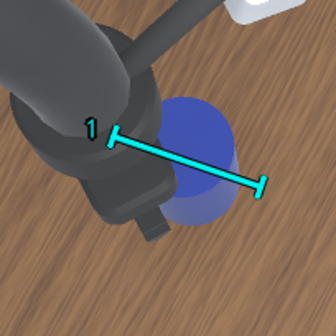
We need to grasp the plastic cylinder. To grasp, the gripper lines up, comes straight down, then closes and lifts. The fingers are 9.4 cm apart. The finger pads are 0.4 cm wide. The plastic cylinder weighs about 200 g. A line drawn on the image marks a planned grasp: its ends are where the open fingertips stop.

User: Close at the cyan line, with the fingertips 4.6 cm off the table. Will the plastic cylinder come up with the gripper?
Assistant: Yes.
